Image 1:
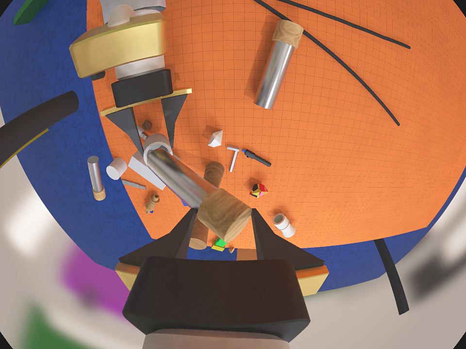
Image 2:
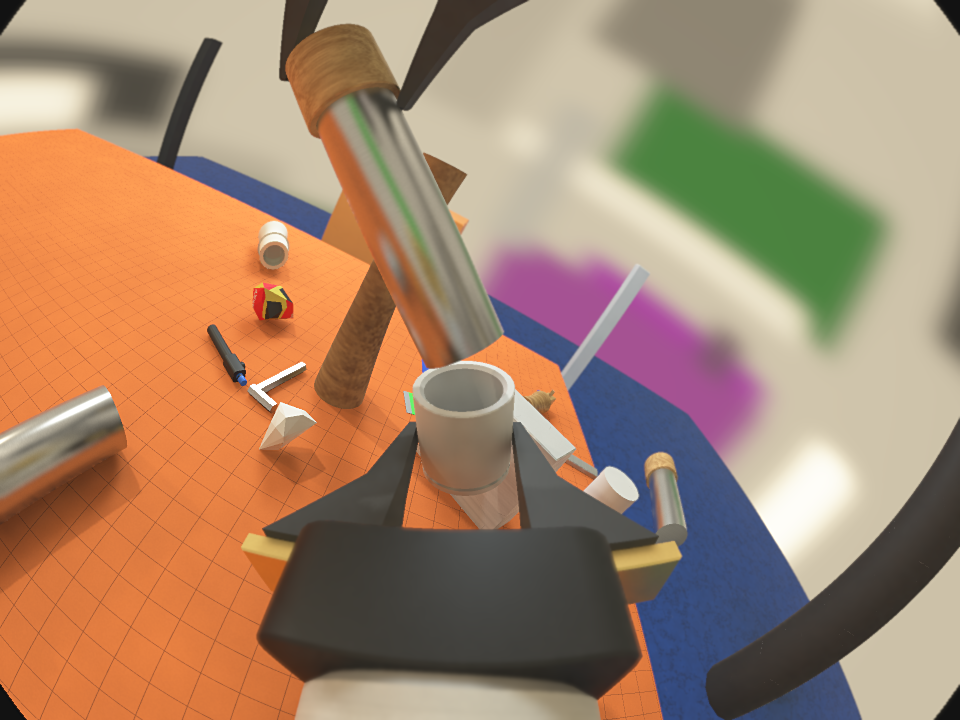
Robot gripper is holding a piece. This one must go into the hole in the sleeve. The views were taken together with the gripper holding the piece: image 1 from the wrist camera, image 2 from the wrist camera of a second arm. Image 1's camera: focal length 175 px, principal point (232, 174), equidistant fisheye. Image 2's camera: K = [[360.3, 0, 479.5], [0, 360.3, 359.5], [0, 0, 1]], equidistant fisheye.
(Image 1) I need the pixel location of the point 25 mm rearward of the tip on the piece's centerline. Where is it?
(169, 170)
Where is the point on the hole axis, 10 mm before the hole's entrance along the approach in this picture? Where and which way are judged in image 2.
(462, 360)
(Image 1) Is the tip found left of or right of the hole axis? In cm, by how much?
0.12 cm left
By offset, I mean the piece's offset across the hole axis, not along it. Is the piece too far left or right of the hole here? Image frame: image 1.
left
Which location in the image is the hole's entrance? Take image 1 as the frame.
(158, 156)
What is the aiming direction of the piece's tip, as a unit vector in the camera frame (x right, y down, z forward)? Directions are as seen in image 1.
[-0.76, -0.47, 0.45]
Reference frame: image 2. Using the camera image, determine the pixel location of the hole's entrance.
(463, 385)
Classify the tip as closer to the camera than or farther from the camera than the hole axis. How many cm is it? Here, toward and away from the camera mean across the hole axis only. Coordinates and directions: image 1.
0.28 cm closer
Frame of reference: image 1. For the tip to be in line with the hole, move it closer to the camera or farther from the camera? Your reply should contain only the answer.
farther
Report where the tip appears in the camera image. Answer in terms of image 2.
(464, 347)
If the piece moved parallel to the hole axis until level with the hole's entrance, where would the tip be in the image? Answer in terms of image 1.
(157, 154)
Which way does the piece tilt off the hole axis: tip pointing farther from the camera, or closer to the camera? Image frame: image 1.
closer
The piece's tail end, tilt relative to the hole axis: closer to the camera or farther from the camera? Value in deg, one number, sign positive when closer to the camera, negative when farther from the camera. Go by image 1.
-8
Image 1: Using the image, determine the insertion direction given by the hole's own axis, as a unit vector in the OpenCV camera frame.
[-0.42, -0.48, 0.77]
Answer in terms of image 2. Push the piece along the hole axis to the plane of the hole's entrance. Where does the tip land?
(465, 390)
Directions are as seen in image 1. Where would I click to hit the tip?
(157, 159)
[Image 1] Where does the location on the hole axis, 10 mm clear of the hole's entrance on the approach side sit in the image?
(158, 159)
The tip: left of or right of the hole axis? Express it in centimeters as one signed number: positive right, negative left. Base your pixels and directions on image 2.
0.06
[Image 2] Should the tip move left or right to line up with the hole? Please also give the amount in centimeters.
0.06 cm left
